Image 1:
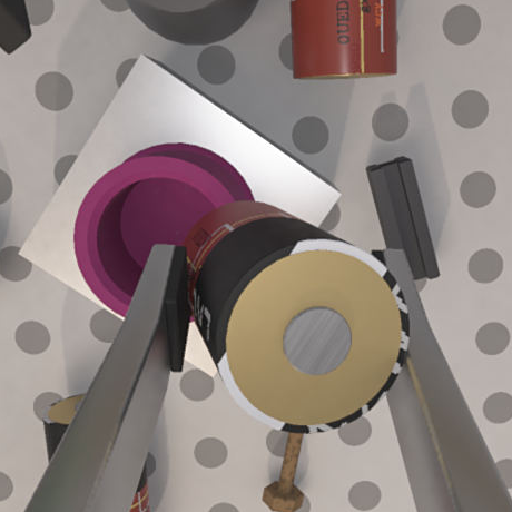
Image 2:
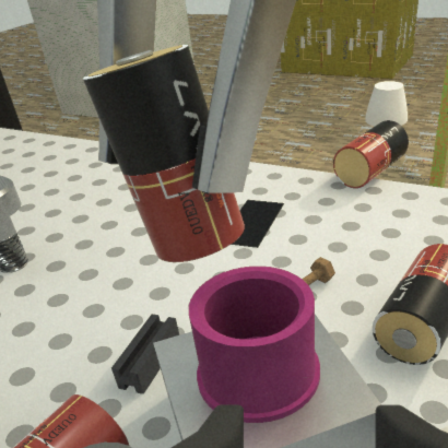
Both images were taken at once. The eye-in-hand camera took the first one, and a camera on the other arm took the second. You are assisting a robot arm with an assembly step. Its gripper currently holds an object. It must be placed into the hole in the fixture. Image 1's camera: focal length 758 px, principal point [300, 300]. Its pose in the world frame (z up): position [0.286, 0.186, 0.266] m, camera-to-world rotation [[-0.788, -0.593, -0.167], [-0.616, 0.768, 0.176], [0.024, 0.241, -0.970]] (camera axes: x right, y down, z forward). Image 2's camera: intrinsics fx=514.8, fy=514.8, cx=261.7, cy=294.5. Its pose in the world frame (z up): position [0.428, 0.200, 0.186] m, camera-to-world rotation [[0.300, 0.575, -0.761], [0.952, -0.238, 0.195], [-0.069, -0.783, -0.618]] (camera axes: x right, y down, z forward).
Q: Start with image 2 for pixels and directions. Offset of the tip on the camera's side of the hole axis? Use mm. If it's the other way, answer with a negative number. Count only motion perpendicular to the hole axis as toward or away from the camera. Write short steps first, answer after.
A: Image 2: tip at [200, 239], hole at [251, 302]
Image 1: tip at [246, 269], hole at [160, 244]
Let g be the gap along the axis, d the offset away from image 2's camera, and s the offset to the right in image 2
s ≈ -14.8 mm
In image 2 it looks 24.3 mm out along the axis: 0.78 g + 0.63 d + 0.03 s = 24.3
In image 1 it looks 18.9 mm across the axis (right is positive): 1.0 d - 0.07 s = 18.9
Solving: g = 17.3 mm, d = 17.9 mm
=> -17.9

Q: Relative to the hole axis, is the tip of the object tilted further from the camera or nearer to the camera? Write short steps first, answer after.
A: If it were straight, the object would be seen about 59° from end-on
It's seen about 68° from end-on
Its tail end leans 68 - 59 = 9° further from the camera, so its tip points nearer to the camera
=> Nearer

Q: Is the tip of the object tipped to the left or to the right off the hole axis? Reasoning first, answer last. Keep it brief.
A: Tip at [200, 239]
50 mm back along its center line: [149, 97]
If it were straight, that would be at [176, 97]
The difference has a component of 29.0 px to the left
At about 3.31 px/mm, that's 29.0 / 3.31 = 8.8 mm
Its tail end leans asin(8.8 / 50) = 10° that way, so its tip points to the right
=> Right
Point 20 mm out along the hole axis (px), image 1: [147, 258]
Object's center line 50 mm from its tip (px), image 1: [299, 322]
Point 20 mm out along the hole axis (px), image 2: [246, 255]
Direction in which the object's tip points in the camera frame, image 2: [0.26, 0.83, 0.50]
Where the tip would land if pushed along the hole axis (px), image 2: [207, 278]
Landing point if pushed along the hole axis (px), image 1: [249, 256]
